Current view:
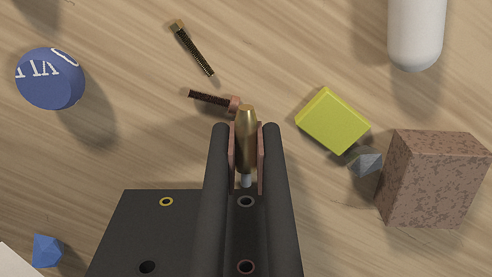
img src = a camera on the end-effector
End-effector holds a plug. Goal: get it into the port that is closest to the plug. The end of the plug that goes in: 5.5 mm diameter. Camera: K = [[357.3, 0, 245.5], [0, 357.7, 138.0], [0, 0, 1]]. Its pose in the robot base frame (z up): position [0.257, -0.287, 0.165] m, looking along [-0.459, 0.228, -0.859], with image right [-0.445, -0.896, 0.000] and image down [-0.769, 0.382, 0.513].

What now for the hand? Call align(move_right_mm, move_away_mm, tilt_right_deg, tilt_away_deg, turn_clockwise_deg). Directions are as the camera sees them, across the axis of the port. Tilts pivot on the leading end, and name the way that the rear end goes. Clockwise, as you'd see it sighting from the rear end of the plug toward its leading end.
align(-0.1, -0.1, 0, 0, 0)

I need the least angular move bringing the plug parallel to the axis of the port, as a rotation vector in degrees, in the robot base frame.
[0, 0, 0]

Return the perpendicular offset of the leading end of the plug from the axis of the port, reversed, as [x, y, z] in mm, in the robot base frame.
[0.0, 0.1, 0.1]

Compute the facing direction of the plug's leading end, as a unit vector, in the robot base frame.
[-0.90, 0.44, 0.00]

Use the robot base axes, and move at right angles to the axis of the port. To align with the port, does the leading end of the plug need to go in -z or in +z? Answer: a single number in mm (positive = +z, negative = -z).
+0.1
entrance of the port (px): (245, 201)
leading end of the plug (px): (246, 185)
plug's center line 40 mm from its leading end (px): (246, 115)
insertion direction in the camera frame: [0.00, 0.86, 0.51]
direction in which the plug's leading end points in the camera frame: [0.00, 0.86, 0.51]
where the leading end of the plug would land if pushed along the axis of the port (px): (246, 201)
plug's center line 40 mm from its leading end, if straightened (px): (245, 115)
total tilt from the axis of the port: 0 degrees
